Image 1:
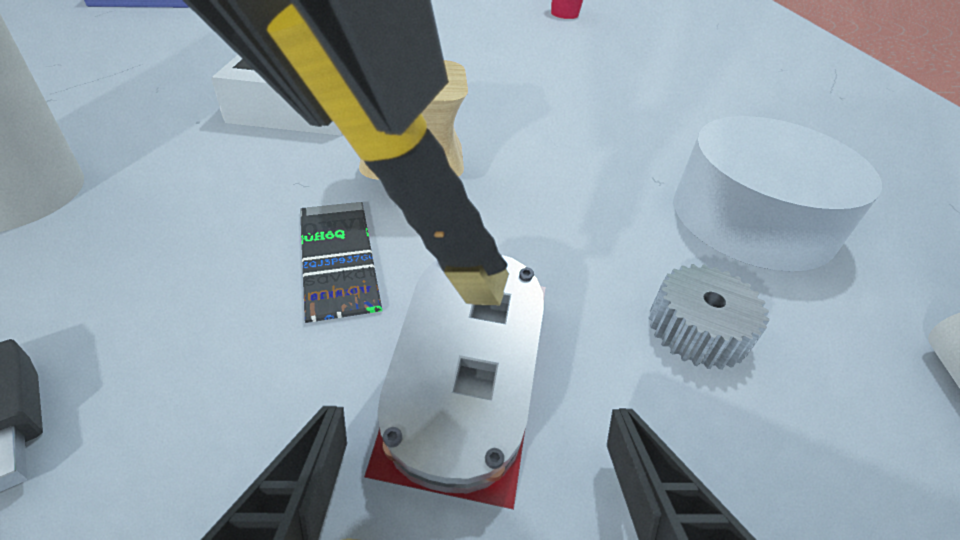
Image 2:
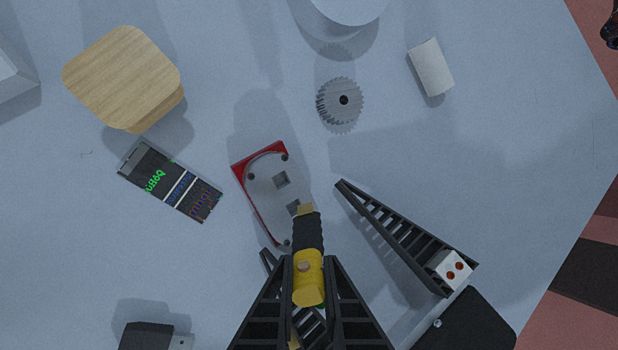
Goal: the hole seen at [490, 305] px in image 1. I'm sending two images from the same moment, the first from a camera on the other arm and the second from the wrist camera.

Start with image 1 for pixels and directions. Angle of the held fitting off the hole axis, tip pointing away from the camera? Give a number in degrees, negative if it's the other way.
-2
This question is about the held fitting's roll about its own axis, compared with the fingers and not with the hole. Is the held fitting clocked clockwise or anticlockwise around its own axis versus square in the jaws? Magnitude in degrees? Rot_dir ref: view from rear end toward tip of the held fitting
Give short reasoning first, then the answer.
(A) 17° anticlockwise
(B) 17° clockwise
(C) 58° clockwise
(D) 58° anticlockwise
Across its tip, its midline runs from x=472, y=289 to x=505, y=290
Square in the fingers, that would run from x=474, y=285 to x=503, y=294
So it's rolled about 17° anticlockwise
Answer: A
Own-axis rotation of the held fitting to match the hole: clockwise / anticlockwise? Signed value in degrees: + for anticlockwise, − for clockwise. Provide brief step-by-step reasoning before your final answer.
Across its tip, its midline runs from x=472, y=289 to x=505, y=290
Matched to the hole, that would run from x=471, y=291 to x=506, y=288
So it's rolled about 6° clockwise
Answer: +6
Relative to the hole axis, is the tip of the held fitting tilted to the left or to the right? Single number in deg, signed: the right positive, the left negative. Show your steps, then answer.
Tip at x=488, y=289
30 mm back along its center line: x=417, y=178
If it were straight, that would be at x=498, y=176
The difference has a component of 82.5 px to the left
At about 6.53 px/mm, that's 82.5 / 6.53 = 12.6 mm
Its rear end leans asin(12.6 / 30) = 25° that way, so its tip points to the right
Answer: +25
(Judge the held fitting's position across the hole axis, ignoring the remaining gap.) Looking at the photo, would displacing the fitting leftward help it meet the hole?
No
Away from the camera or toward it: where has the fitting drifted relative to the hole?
Toward it
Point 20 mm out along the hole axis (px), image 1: x=495, y=255
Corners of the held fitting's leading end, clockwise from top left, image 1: x=477, y=274, x=510, y=274, x=500, y=306, x=466, y=305
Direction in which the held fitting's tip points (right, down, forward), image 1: [0.38, 0.61, 0.70]
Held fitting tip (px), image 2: x=306, y=209
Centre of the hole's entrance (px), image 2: x=281, y=180
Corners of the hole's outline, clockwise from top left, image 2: x=271, y=177, x=284, y=170, x=290, y=183, x=278, y=190
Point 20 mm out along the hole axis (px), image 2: x=294, y=189
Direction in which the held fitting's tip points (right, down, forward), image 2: [-0.02, -0.41, 0.91]
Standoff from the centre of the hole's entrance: 23.5 mm
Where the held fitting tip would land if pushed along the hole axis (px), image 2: x=290, y=196
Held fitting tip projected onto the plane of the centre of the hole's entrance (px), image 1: x=483, y=346
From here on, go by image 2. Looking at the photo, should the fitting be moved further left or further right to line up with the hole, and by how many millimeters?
Further left, 5.3 mm
